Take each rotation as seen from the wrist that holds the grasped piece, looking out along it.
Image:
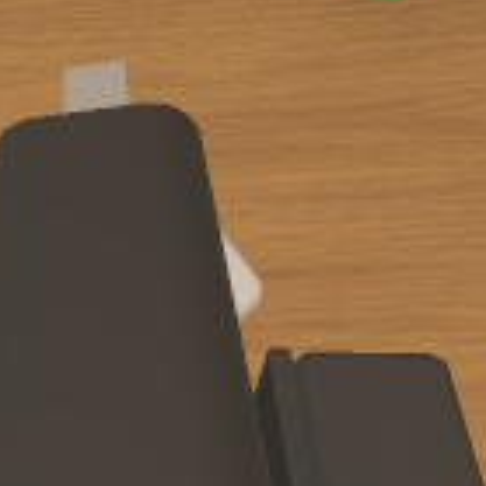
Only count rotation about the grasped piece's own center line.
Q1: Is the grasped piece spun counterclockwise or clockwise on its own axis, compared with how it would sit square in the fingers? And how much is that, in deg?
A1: 11° counterclockwise
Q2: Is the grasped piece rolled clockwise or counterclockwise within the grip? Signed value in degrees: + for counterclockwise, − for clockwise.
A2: 11
